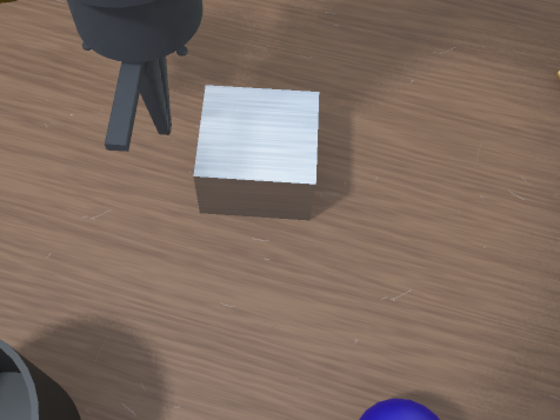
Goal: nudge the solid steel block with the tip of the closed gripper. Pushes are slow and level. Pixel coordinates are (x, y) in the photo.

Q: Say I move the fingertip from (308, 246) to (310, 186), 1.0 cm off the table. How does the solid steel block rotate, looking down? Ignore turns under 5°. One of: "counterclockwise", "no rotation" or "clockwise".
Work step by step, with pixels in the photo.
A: In the photo, it goes mostly up.
The center of mass is at (258, 153). Projected to the push's height, it's at (258, 164).
The push's line passes right of the center of mass.
Pushing up, right of the center of mass, turns it counterclockwise.
Answer: counterclockwise
